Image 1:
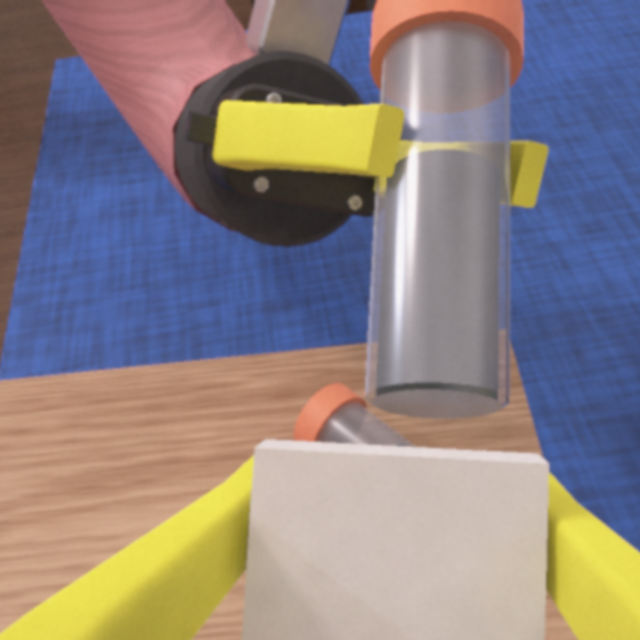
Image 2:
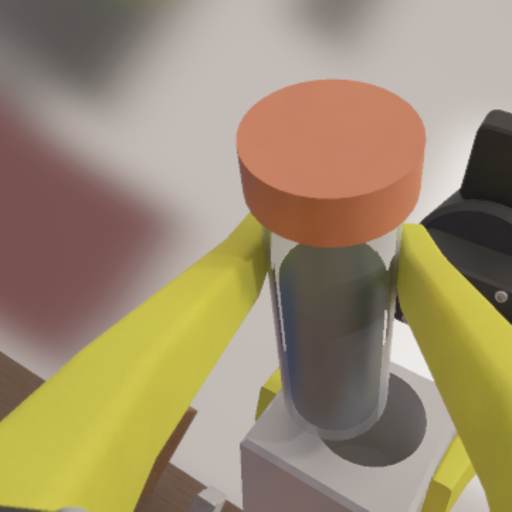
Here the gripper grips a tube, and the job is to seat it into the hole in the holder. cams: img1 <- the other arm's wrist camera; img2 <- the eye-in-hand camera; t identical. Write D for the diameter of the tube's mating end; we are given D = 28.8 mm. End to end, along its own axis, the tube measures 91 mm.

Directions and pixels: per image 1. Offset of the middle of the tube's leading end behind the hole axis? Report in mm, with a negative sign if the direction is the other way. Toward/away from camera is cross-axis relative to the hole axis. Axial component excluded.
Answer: 5.1
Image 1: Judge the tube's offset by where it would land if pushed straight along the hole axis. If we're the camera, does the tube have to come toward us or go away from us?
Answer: toward us
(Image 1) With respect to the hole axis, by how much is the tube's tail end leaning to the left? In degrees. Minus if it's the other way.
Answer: 0
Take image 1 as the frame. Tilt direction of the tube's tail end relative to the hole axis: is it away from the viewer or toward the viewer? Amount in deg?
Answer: away, 8 deg
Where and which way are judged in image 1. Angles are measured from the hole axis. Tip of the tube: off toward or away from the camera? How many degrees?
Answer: Toward, 8°
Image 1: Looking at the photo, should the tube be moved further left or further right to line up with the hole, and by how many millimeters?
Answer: Further left, 8.9 mm
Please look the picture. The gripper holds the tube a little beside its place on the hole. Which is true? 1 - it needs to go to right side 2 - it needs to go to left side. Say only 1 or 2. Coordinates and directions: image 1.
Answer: 2
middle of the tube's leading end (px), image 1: (436, 405)
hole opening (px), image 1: (388, 448)
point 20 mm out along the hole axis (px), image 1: (393, 346)
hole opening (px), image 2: (369, 413)
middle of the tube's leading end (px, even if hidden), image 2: (334, 391)
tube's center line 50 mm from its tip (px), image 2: (332, 275)
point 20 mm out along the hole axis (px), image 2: (375, 367)
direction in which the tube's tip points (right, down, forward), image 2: [0.05, 0.74, 0.67]
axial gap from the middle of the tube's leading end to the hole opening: 9.2 mm
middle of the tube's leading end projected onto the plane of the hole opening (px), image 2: (333, 411)
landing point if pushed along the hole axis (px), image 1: (434, 451)
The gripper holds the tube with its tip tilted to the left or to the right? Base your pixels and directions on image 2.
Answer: The tip is tilted to the right.
